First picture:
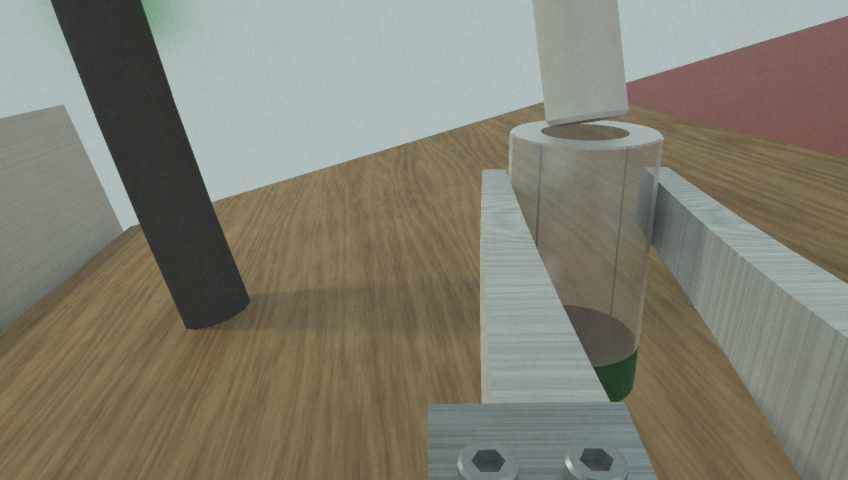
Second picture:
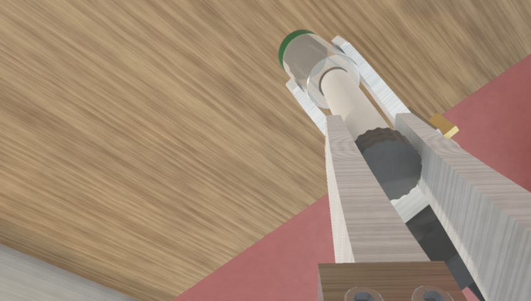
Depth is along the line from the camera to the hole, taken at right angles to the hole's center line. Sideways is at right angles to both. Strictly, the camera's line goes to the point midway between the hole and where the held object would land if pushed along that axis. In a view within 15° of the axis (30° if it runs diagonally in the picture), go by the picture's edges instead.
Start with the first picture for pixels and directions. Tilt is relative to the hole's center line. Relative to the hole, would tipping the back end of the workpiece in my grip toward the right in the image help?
Yes

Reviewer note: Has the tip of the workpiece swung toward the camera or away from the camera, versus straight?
The tip has swung 12° toward the camera.

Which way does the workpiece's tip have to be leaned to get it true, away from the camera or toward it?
Away

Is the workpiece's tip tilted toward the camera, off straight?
Yes.
